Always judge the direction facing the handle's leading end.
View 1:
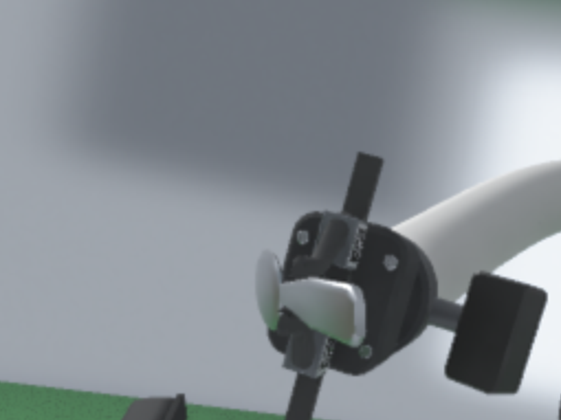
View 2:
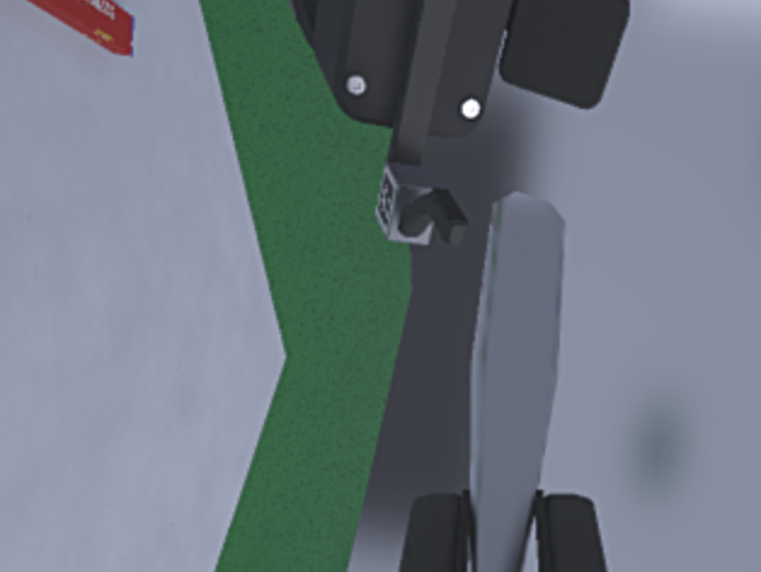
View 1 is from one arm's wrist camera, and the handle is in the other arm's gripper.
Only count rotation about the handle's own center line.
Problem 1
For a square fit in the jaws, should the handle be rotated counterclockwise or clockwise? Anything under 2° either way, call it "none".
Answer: clockwise
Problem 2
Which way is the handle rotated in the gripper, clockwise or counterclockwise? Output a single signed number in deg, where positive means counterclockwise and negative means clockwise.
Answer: 17
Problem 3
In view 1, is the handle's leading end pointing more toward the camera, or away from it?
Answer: toward
